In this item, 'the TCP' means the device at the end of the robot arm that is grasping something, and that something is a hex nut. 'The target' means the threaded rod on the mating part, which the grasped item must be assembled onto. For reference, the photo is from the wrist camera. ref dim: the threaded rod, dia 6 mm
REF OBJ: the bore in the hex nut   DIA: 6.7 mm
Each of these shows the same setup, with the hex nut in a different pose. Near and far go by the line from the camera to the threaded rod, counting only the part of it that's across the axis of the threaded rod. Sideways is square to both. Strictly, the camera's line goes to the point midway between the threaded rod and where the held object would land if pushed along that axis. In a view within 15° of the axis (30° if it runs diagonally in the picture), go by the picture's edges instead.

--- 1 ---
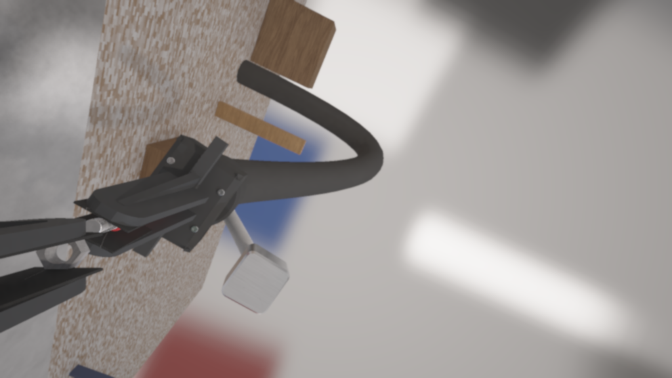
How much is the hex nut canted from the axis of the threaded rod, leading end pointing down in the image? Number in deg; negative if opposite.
7

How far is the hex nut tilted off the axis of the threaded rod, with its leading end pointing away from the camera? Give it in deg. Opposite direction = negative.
3
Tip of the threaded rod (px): (91, 227)
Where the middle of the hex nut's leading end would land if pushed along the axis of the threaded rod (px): (91, 242)
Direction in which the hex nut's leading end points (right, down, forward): [-0.27, 0.10, 0.96]

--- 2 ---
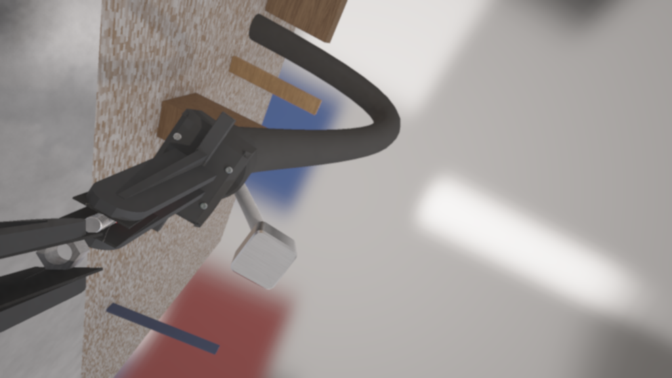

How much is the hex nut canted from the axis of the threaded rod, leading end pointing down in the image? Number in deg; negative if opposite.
7

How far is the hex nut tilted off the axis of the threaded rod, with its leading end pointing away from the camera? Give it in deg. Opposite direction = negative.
5
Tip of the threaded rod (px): (91, 225)
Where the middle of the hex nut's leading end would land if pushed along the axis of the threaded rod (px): (92, 237)
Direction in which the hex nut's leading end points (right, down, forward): [-0.23, -0.03, 0.97]

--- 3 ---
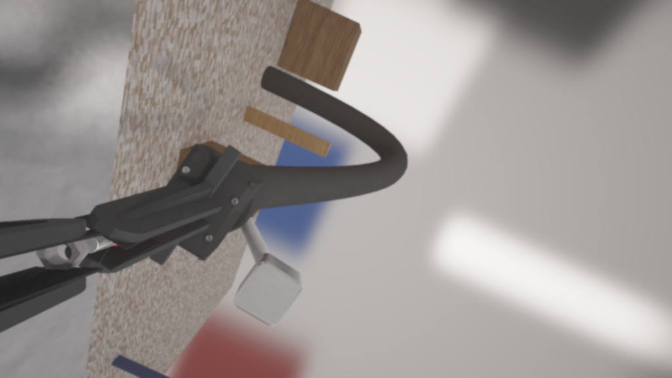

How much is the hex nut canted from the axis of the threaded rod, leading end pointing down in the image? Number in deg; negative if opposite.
-1

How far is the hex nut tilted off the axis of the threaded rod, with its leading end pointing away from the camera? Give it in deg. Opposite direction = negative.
3
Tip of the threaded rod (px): (88, 245)
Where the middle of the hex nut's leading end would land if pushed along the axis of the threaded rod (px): (93, 242)
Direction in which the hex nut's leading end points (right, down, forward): [-0.23, -0.03, 0.97]

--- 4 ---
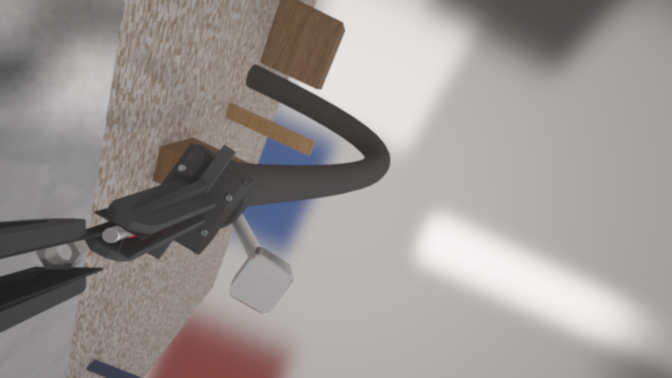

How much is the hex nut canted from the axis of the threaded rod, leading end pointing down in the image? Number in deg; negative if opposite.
0

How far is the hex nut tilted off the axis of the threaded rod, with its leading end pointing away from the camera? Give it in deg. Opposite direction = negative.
0
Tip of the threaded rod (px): (110, 235)
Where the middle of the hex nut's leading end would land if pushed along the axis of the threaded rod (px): (110, 235)
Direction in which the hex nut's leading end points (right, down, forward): [-0.23, -0.03, 0.97]

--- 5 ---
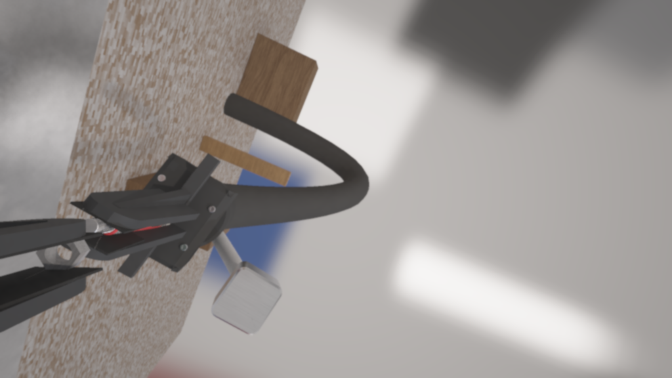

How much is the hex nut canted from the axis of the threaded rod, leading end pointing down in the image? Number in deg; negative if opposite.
-6

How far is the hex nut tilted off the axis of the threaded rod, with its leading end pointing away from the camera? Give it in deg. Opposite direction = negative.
-6
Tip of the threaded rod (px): (88, 226)
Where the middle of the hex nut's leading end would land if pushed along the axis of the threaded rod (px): (88, 245)
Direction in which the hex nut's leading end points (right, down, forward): [-0.23, -0.03, 0.97]

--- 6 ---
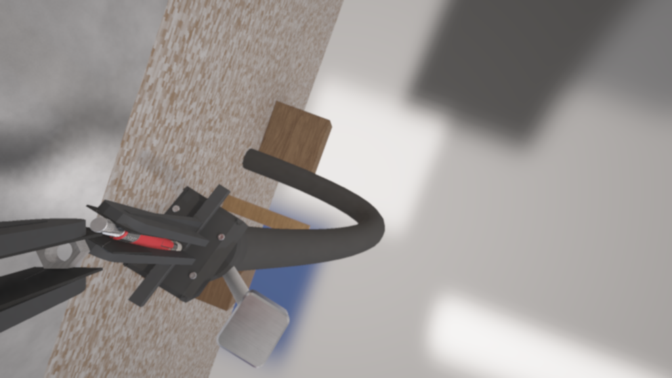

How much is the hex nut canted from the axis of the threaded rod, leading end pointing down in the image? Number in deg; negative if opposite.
-8
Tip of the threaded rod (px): (98, 224)
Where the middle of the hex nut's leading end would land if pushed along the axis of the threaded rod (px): (103, 254)
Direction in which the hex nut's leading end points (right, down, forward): [-0.24, 0.14, 0.96]

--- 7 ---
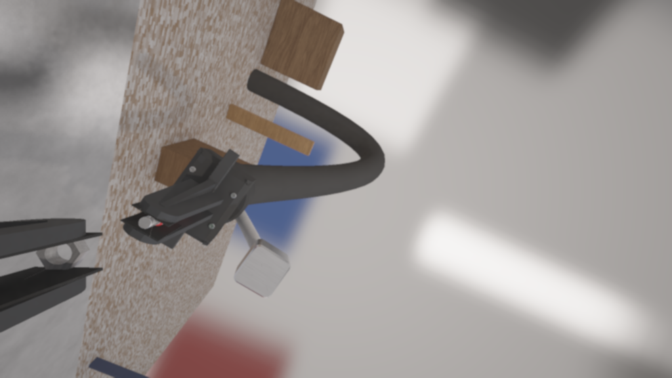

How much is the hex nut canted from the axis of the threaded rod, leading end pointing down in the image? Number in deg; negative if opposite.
0

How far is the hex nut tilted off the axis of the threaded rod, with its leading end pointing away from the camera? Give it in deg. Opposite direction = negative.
0
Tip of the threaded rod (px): (144, 222)
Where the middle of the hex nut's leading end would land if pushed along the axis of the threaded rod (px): (145, 223)
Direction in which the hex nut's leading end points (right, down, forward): [-0.23, -0.03, 0.97]

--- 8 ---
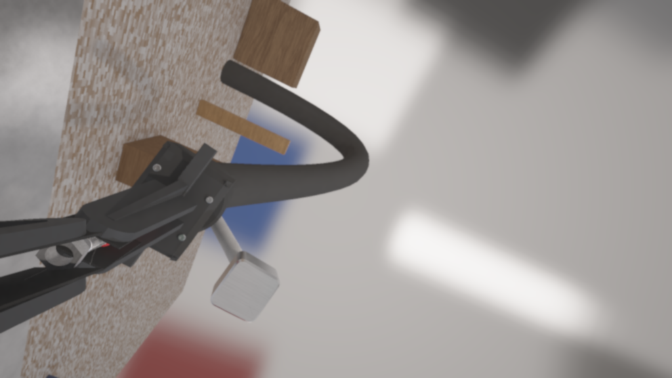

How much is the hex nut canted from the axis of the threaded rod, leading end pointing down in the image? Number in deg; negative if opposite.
-11

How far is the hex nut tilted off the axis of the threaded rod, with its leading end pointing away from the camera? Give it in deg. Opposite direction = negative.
-5
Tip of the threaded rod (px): (81, 245)
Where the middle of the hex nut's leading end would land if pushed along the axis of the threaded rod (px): (85, 241)
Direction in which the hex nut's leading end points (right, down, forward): [-0.30, -0.24, 0.92]
